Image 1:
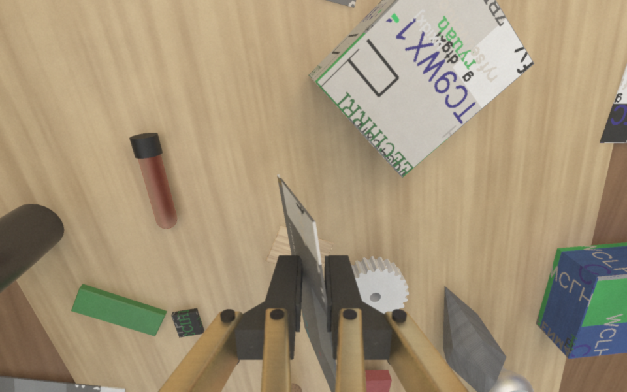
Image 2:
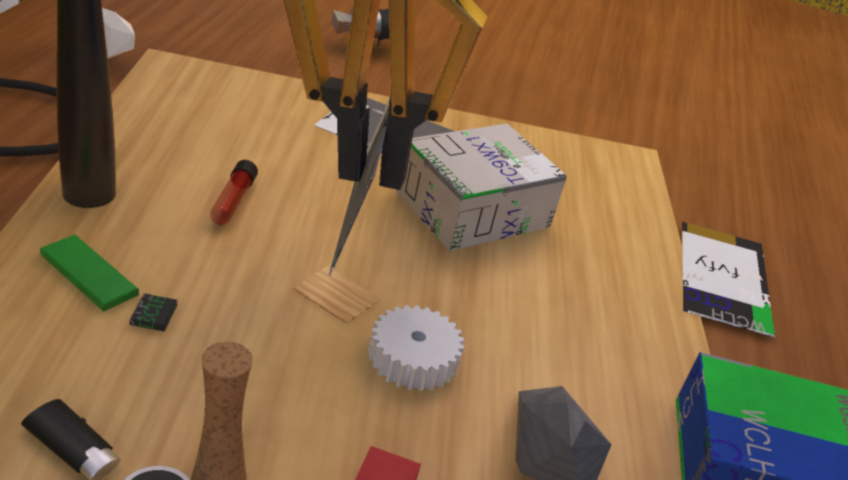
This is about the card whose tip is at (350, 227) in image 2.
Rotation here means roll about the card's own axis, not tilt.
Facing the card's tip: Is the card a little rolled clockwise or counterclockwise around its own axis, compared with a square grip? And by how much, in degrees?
clockwise, 17°

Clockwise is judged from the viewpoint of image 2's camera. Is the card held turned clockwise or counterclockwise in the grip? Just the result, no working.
clockwise

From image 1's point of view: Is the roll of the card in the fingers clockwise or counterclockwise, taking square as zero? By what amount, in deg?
counterclockwise, 17°
